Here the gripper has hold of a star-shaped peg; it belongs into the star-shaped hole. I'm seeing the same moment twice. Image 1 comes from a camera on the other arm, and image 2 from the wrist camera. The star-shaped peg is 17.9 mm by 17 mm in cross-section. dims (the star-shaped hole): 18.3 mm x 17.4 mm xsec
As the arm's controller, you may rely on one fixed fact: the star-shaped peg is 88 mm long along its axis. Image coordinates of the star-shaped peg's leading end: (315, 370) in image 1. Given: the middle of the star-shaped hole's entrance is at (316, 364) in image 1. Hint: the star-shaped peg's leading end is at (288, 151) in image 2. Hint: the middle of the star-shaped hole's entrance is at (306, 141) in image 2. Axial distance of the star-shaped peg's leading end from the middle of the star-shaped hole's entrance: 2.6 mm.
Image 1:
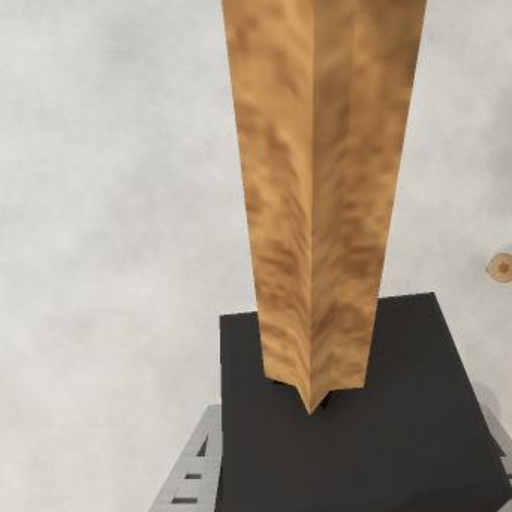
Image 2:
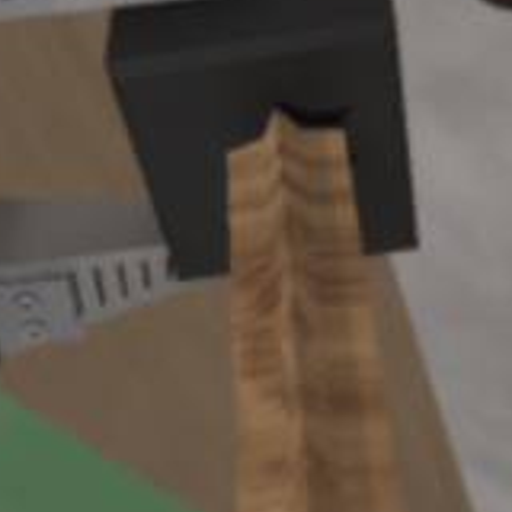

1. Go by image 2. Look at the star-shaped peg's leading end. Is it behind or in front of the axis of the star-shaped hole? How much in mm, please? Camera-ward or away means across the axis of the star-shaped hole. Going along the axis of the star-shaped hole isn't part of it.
0 mm
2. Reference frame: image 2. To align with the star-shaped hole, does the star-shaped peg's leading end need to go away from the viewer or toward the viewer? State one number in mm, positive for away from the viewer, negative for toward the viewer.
0
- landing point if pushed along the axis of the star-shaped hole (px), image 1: (315, 377)
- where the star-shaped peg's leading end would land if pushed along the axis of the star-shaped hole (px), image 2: (288, 140)
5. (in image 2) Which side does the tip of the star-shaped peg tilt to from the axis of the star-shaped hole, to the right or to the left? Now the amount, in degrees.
1.4° left
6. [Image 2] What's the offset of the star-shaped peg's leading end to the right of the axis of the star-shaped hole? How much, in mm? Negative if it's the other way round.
-3
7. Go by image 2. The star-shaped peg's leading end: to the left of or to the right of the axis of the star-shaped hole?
left
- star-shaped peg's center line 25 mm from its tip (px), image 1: (317, 281)
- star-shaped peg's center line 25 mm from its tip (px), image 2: (299, 268)
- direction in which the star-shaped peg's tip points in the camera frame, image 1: [0.00, 0.69, 0.72]
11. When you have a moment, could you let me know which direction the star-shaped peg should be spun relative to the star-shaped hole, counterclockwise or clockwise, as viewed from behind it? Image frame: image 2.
Counterclockwise
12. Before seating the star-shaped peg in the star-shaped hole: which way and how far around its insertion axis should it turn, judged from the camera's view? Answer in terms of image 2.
counterclockwise 14.8°
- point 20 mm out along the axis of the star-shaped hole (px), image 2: (312, 231)
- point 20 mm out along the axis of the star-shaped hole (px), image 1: (319, 301)
